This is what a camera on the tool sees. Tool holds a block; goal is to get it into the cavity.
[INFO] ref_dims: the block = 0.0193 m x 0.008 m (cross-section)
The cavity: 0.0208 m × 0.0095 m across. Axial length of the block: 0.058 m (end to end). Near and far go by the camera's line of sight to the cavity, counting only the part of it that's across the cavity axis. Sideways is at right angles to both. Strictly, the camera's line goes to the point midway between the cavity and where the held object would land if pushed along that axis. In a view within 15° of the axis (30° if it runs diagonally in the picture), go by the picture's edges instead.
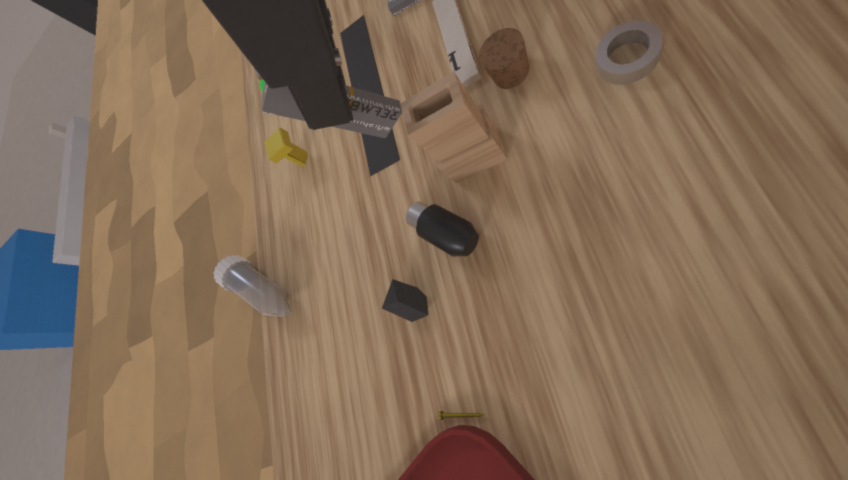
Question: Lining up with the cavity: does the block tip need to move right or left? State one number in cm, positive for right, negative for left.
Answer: +1.84
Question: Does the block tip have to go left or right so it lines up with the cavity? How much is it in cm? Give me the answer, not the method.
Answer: Right, 1.84 cm
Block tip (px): (392, 119)
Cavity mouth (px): (430, 103)
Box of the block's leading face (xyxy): [382, 99, 402, 138]
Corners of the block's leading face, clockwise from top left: (399, 99), (402, 113), (385, 138), (382, 126)
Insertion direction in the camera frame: [0.48, 0.20, 0.85]
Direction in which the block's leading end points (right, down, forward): [0.85, 0.04, 0.53]
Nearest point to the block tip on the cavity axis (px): (425, 97)
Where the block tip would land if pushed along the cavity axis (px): (397, 124)
